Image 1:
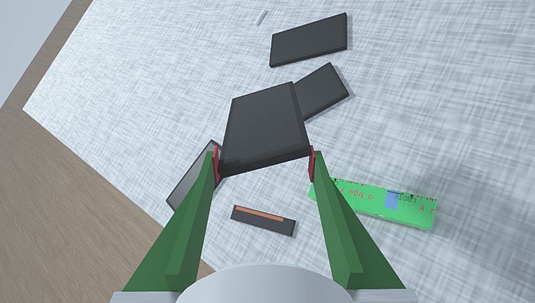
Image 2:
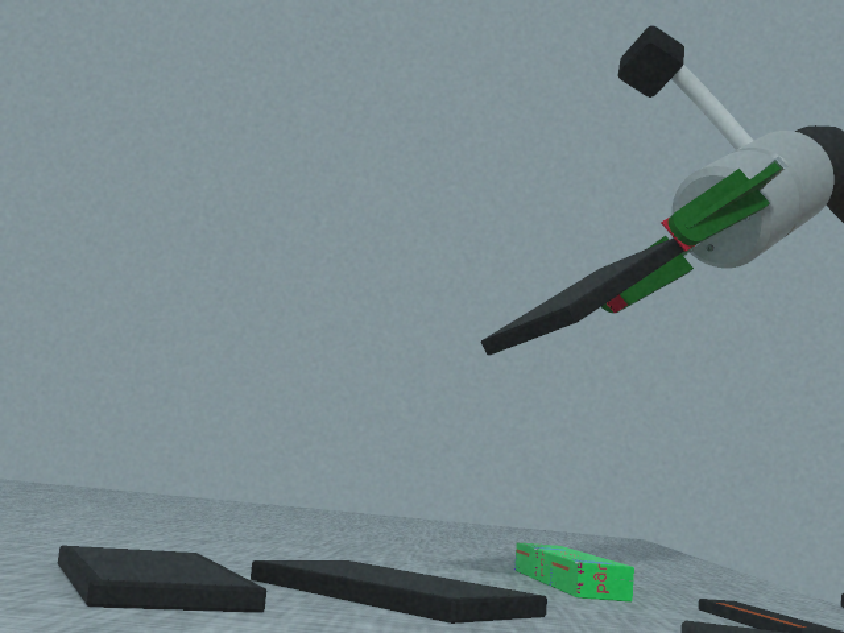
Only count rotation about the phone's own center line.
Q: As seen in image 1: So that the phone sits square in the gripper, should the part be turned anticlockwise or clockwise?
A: Clockwise
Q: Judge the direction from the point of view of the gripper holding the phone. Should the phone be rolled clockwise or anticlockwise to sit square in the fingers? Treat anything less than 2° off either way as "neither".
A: Clockwise
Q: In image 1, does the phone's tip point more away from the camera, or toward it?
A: Away
